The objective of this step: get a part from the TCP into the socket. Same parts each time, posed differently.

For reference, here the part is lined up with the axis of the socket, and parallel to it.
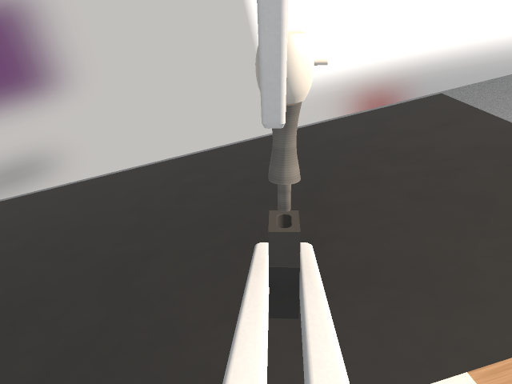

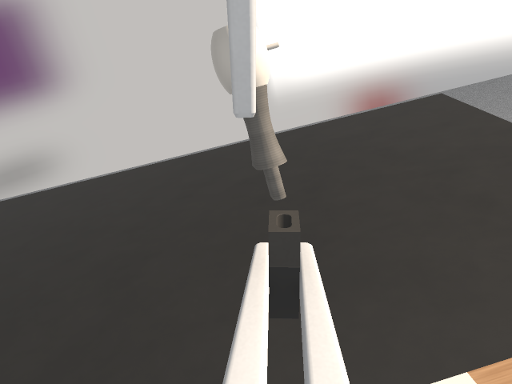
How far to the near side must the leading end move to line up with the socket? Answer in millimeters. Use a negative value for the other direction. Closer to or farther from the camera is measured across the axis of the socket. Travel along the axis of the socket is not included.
-0.2
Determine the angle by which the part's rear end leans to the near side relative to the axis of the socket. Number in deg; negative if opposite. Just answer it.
-9
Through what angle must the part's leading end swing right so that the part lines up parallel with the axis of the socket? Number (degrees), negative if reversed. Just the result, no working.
-15
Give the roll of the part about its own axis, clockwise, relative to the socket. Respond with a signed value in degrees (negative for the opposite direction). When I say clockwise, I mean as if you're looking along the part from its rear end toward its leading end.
-13
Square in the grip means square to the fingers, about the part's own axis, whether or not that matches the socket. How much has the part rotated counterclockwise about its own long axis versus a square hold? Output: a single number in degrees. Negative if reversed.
+8
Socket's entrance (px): (284, 220)

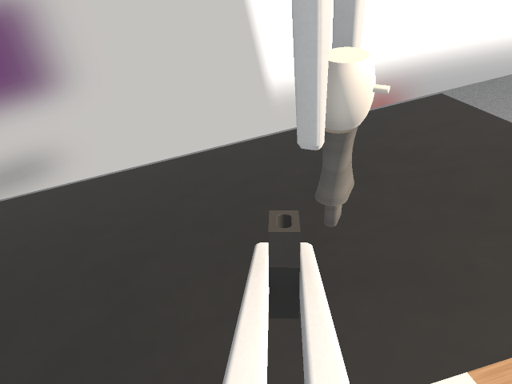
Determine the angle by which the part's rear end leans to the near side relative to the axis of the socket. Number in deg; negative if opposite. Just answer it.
+9
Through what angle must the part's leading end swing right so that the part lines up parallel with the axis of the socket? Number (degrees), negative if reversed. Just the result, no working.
+1
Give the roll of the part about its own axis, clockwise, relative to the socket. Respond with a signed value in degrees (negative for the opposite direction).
+21
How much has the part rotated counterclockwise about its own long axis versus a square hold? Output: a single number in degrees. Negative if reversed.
+5
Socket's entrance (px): (284, 220)

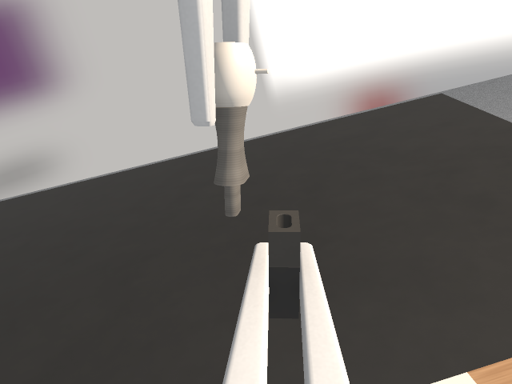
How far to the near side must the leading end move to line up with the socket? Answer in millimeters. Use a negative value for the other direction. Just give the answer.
+1.3
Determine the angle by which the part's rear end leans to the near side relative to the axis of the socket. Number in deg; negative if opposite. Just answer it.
-9
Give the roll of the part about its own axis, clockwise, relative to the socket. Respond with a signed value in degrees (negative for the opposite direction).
+6
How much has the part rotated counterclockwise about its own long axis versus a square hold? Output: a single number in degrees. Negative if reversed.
+11
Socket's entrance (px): (284, 220)

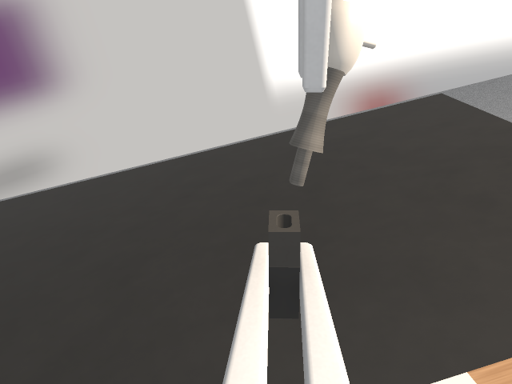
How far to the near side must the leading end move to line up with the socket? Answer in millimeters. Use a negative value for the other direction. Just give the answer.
-2.0
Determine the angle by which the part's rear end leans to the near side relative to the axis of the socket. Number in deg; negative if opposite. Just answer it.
-15
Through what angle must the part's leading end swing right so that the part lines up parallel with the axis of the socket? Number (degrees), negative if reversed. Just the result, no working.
+14
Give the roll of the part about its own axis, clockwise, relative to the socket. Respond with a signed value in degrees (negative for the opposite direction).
0
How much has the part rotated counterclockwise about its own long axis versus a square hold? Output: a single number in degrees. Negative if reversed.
-2
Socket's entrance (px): (284, 220)

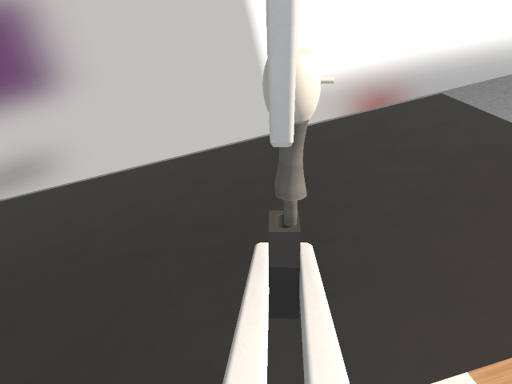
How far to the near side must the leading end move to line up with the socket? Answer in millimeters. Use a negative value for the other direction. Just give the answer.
+0.2
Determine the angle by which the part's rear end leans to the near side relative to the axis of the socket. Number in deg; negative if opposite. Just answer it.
+1
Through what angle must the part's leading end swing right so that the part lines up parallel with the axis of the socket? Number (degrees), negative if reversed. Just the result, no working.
0
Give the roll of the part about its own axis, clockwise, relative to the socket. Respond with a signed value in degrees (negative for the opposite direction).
-1
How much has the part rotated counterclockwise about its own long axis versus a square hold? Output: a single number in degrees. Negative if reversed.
0
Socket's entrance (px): (284, 220)

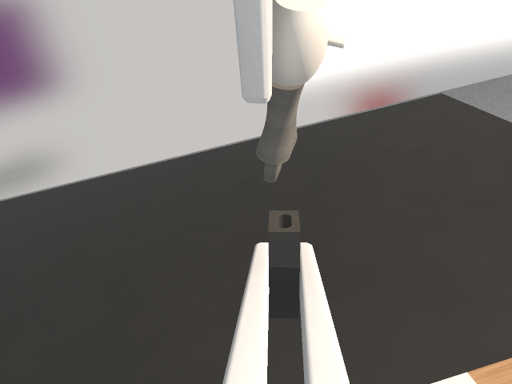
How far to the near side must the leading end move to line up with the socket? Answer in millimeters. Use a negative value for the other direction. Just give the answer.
-1.9
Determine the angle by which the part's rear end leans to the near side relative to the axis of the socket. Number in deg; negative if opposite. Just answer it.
+21
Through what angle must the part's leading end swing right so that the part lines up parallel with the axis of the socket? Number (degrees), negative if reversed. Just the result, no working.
+8
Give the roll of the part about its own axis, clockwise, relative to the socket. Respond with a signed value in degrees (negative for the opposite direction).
+14
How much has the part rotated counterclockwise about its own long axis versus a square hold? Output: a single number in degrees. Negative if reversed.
+3
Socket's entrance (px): (284, 220)

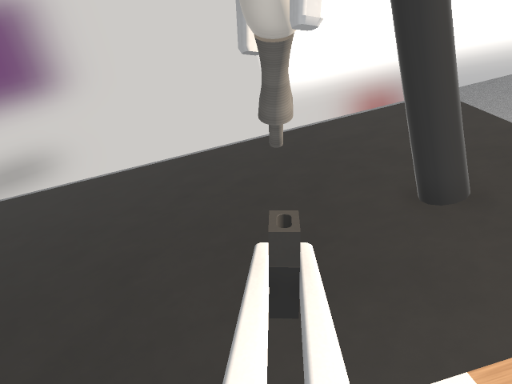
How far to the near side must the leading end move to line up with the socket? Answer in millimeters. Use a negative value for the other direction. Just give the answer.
-0.2
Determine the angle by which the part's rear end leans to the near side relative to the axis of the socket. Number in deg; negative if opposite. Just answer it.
+20
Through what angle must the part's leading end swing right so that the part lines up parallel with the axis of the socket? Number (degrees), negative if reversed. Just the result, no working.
-1
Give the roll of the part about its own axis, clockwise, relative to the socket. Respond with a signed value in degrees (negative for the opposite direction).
+1
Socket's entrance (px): (284, 220)
